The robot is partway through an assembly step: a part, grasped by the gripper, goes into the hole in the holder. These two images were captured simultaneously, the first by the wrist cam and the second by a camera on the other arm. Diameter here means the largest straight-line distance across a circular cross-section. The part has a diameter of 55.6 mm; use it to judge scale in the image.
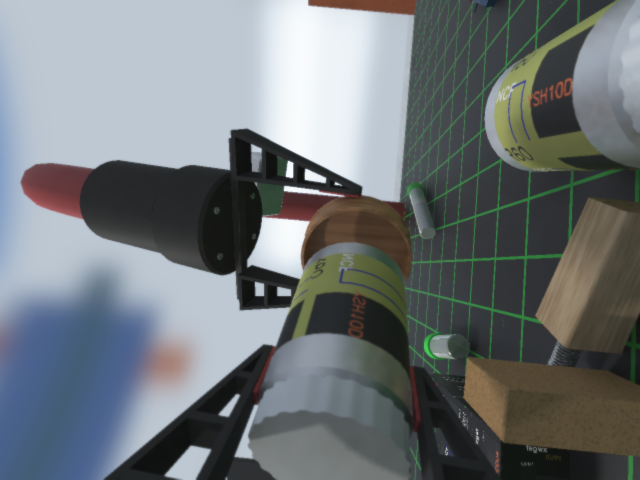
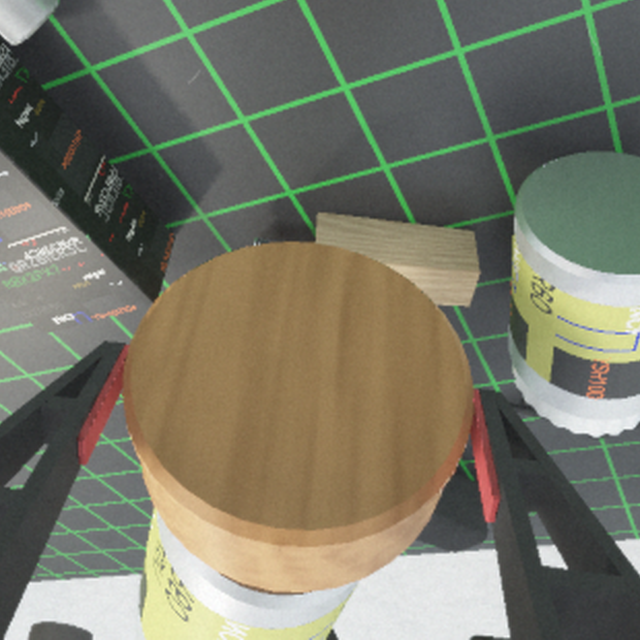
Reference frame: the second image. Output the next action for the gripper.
Swing the part's rear end 10 deg right, pivoting on its leading end. Shift the part 3 mm right. Then guide it straight in.
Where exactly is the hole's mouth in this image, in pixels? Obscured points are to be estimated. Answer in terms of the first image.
(355,260)
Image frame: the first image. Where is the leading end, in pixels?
(352,283)
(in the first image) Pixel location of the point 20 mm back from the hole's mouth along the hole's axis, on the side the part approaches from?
(354,276)
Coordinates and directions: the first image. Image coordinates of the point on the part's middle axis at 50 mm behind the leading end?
(341,357)
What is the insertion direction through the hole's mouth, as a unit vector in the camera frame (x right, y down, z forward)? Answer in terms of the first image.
[0.13, -0.37, 0.92]
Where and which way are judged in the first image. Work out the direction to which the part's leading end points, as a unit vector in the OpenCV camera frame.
[0.17, -0.51, 0.84]
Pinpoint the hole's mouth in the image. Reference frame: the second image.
(294,425)
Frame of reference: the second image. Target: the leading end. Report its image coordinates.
(277,477)
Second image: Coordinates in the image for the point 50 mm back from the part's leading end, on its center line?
(242,570)
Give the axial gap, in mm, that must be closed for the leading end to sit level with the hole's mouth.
23 mm
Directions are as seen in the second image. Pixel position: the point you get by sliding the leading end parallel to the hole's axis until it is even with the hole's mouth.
(280,424)
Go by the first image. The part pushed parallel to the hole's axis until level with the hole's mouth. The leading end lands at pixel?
(354,265)
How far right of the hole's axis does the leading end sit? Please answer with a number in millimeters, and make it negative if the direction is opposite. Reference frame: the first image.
0
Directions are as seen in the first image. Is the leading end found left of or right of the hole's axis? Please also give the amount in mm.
0 mm
